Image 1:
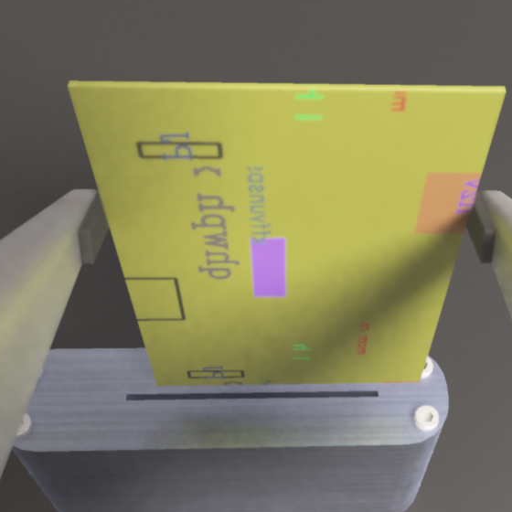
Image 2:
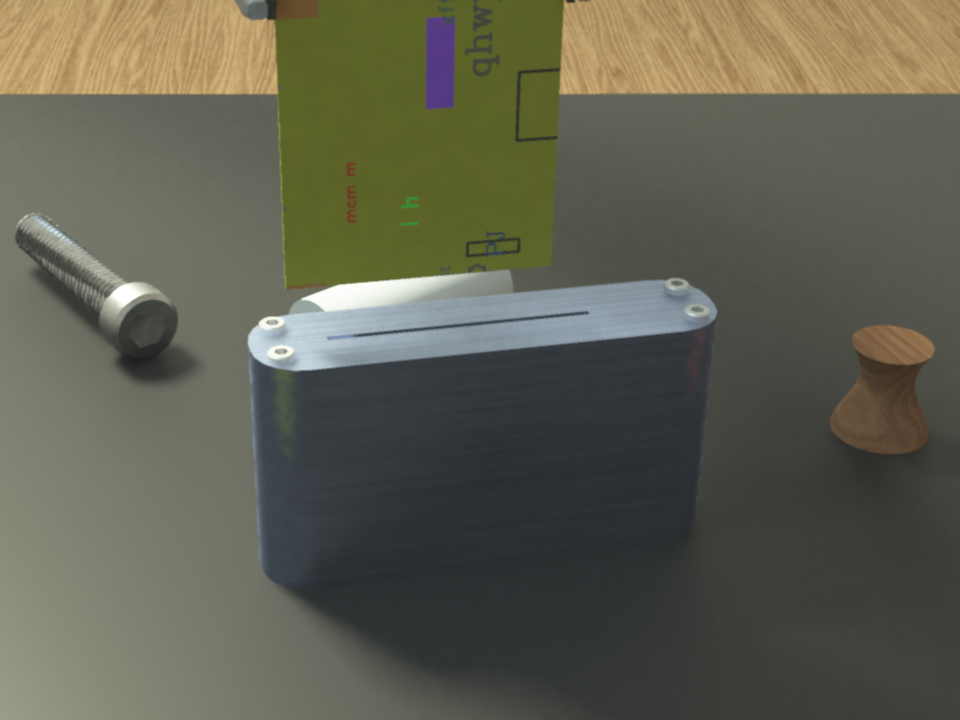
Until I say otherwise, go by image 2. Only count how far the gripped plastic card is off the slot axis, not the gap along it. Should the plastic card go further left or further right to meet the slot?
right
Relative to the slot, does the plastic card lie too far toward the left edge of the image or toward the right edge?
It lies too far toward the left edge.
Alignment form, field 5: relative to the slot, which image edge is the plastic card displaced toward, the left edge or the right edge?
Left edge
